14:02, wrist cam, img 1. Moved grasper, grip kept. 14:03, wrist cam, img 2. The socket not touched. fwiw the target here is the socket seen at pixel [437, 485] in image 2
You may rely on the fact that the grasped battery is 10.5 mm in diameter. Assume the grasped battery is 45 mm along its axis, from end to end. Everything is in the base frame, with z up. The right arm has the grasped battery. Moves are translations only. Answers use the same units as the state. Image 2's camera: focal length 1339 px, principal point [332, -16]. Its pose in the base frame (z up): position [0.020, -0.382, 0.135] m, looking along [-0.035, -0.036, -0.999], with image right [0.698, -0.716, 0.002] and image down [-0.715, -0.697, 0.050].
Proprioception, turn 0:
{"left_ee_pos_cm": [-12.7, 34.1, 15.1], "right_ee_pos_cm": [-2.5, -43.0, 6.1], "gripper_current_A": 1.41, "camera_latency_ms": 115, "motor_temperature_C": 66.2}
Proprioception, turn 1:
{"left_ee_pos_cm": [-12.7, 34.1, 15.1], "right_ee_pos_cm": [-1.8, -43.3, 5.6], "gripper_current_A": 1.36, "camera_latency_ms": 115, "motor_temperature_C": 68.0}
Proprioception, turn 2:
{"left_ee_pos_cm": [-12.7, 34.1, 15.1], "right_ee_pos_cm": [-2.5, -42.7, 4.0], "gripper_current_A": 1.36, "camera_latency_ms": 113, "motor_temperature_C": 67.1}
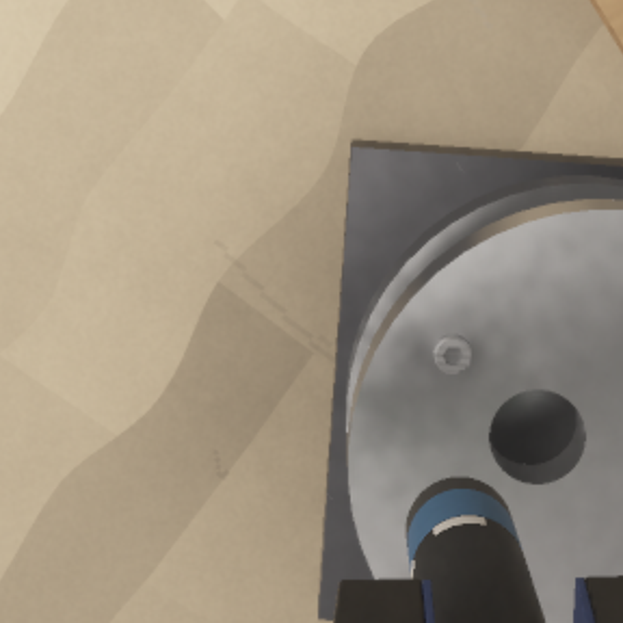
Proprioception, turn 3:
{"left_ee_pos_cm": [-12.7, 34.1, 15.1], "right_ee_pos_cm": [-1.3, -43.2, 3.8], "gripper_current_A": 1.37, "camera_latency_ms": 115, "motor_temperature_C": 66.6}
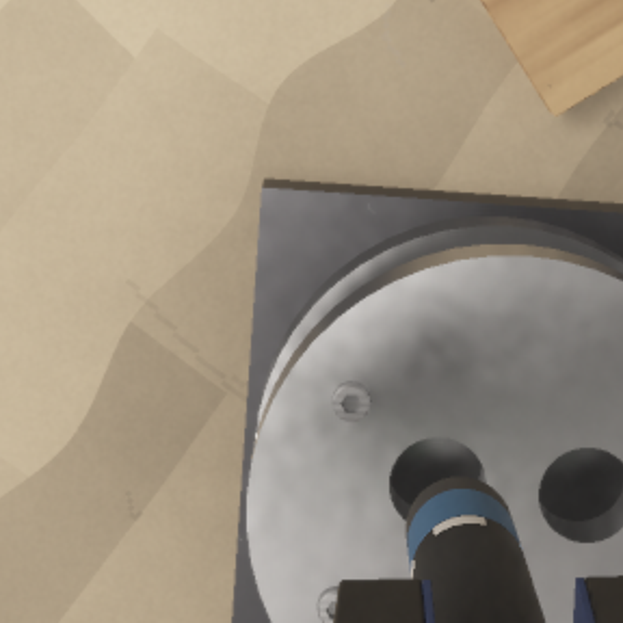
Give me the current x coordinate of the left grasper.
-12.7
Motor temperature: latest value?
66.6 C
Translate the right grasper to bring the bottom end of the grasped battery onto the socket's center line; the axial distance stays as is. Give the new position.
[-1.7, -43.6, 3.8]
